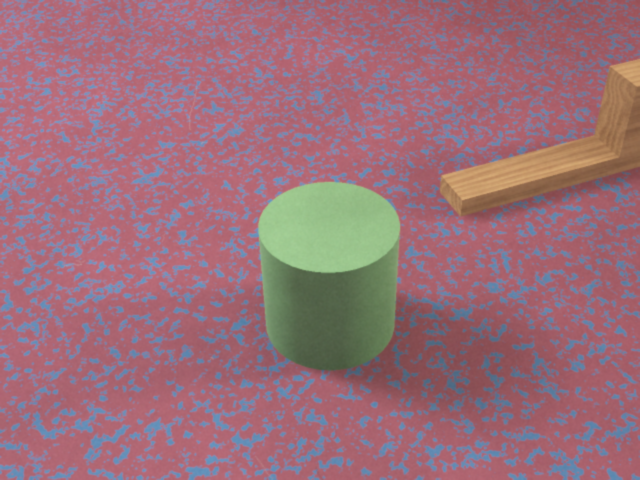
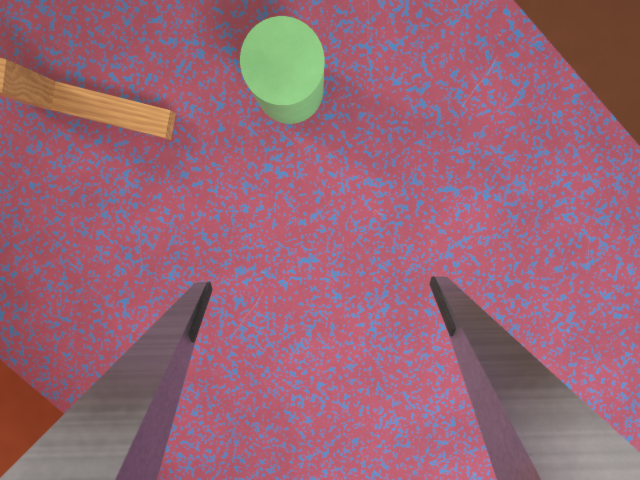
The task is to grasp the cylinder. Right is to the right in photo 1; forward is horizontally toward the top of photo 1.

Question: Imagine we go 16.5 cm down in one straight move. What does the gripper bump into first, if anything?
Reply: Nothing
